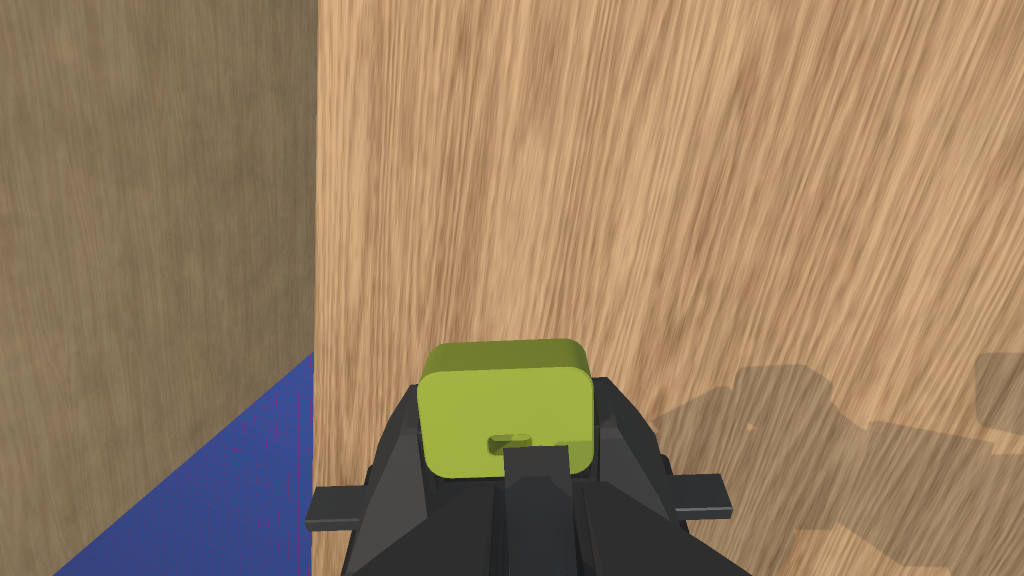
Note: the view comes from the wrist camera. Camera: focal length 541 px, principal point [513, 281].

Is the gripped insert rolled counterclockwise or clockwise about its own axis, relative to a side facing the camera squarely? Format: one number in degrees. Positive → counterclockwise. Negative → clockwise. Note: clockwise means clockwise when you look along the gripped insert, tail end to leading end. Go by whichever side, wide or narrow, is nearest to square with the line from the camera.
-1
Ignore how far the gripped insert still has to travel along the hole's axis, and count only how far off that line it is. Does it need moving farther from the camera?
Yes.
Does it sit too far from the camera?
No.
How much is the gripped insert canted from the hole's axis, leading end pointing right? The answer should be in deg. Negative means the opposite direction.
-1
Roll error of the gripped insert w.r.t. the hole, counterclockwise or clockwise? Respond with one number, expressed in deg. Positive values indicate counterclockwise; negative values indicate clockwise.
0
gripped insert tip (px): [535, 449]
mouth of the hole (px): [510, 446]
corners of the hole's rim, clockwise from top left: [487, 436], [531, 435], [532, 455], [489, 456]
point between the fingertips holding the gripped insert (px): [539, 519]
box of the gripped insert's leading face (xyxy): [526, 445, 543, 453]
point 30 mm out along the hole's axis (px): [507, 539]
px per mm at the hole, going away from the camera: 3.3
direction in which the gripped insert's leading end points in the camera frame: [0.00, -0.34, 0.94]
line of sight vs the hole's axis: 37 deg
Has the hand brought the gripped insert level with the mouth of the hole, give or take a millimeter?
no
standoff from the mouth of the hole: 7.2 mm
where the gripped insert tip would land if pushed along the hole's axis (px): [534, 431]
